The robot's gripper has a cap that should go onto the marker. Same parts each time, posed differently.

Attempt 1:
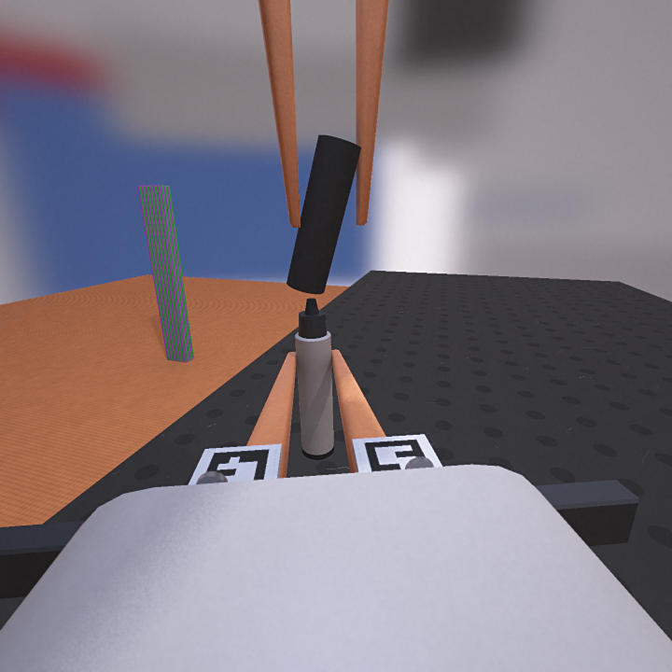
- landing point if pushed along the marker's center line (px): (305, 299)
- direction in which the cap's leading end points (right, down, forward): [-0.26, 0.90, 0.34]

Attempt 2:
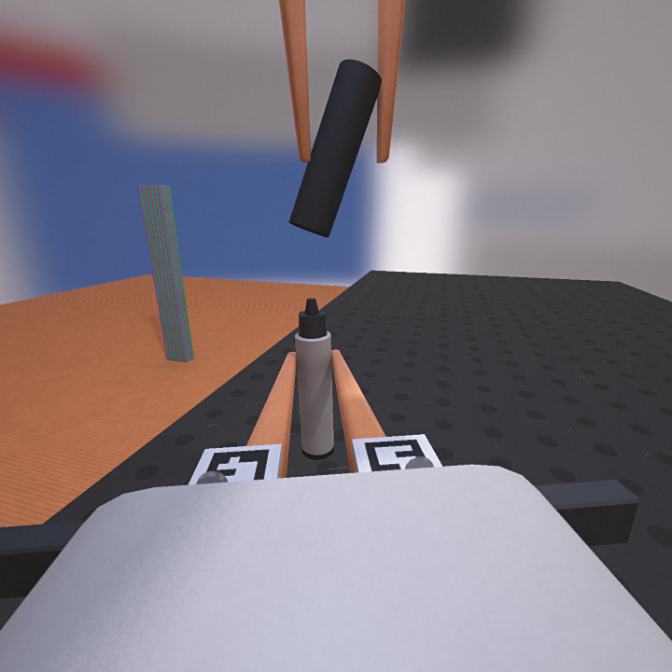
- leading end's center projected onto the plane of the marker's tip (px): (312, 302)
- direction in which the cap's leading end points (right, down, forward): [-0.34, 0.92, 0.19]

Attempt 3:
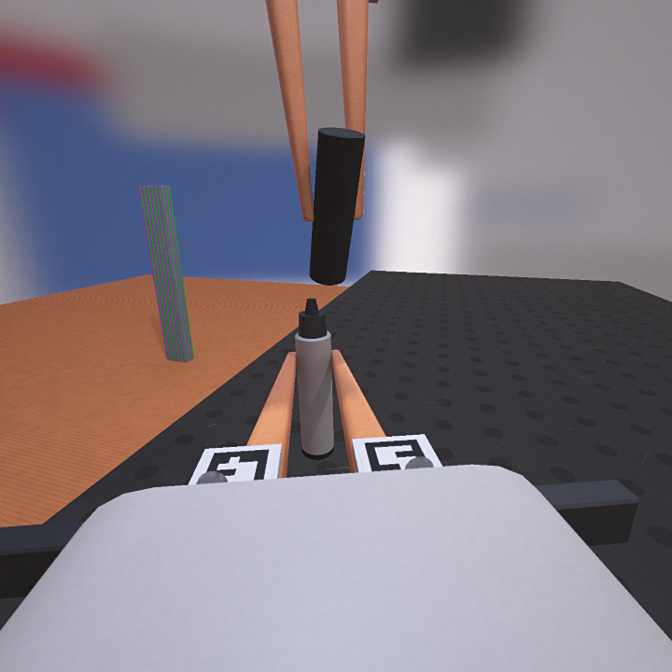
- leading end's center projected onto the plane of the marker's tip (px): (328, 294)
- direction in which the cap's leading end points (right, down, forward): [-0.10, 0.76, 0.64]
